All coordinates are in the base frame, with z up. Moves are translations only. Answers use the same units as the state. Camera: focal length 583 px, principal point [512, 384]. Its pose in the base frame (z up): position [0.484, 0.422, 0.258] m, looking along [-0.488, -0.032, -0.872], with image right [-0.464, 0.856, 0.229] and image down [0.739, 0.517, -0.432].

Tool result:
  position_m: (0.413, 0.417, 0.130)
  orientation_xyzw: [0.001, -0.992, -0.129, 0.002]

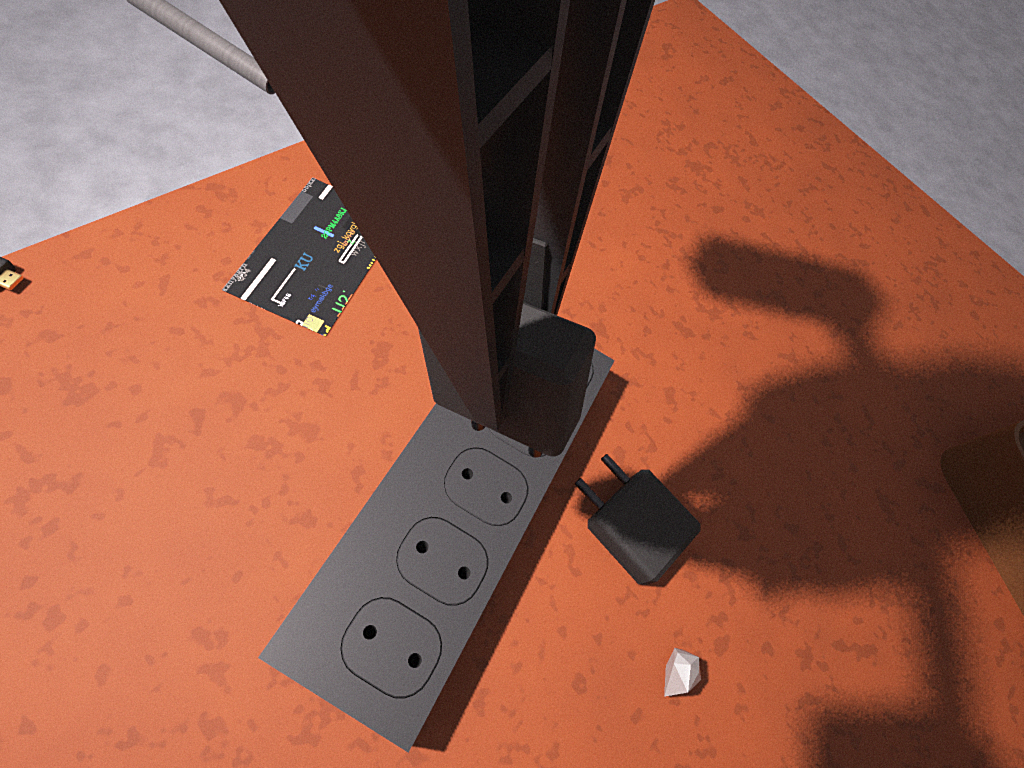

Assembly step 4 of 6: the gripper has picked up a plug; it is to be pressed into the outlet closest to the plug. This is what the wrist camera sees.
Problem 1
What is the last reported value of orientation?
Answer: [0.001, -0.992, -0.129, 0.002]
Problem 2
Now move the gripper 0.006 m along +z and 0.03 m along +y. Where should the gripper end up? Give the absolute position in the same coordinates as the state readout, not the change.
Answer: (0.413, 0.447, 0.136)
